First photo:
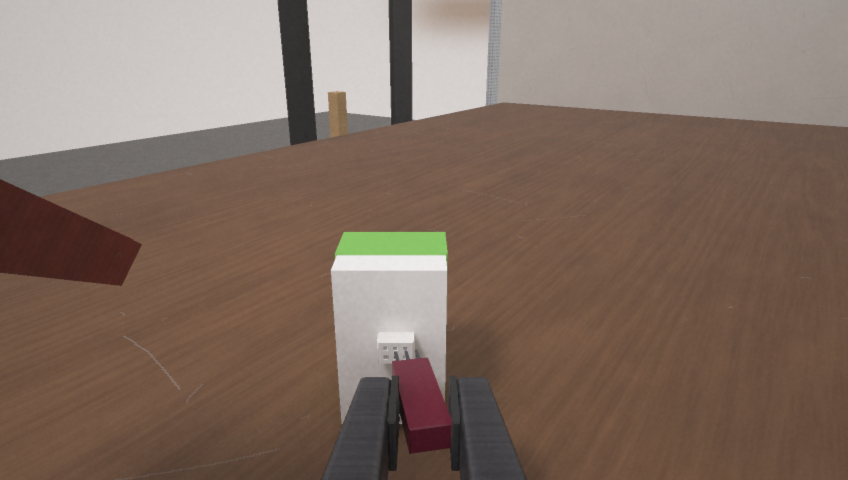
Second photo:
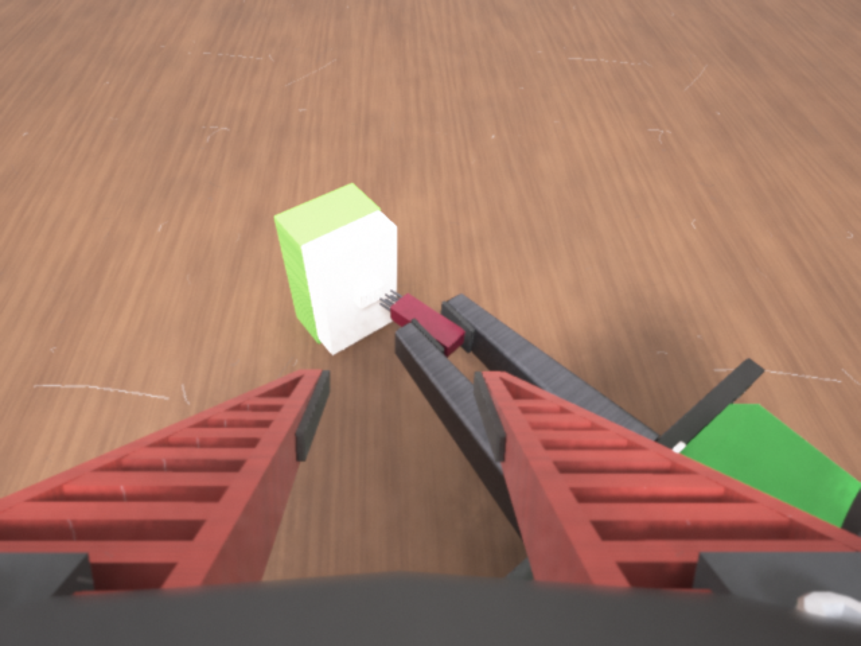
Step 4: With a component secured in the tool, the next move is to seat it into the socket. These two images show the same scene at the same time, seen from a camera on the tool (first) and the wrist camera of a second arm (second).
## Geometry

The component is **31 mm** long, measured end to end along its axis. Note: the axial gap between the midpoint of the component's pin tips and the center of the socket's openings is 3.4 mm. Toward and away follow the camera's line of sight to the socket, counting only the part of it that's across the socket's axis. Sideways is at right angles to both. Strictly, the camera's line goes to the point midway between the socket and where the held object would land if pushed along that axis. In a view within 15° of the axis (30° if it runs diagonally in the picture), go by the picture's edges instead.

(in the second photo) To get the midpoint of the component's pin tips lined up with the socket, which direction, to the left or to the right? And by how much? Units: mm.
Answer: 3.1 mm left
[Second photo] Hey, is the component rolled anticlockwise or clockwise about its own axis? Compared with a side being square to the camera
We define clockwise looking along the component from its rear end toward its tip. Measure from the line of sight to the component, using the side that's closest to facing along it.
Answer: Clockwise
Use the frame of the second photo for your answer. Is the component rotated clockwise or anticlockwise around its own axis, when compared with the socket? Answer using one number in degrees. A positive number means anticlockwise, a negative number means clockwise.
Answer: 0
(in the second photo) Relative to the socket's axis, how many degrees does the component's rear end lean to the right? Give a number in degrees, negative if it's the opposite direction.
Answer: 11
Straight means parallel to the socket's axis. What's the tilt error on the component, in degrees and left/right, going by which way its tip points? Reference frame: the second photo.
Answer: 11° left
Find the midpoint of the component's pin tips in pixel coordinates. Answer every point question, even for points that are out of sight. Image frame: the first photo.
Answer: (405, 356)
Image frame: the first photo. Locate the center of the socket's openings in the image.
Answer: (395, 353)
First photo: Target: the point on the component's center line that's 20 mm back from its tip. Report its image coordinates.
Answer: (421, 405)
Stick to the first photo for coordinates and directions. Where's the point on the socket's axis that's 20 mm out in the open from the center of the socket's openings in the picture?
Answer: (391, 404)
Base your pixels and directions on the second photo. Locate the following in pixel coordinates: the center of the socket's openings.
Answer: (372, 296)
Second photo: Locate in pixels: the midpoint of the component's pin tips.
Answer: (385, 296)
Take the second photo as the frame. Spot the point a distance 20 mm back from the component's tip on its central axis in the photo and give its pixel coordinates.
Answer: (430, 327)
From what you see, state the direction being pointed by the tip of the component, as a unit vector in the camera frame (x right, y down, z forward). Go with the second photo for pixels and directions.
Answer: [-0.75, -0.51, 0.41]
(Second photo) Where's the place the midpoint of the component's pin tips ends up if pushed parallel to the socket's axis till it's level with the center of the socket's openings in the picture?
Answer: (379, 290)
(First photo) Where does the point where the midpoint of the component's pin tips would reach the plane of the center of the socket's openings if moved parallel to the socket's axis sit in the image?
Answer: (406, 348)
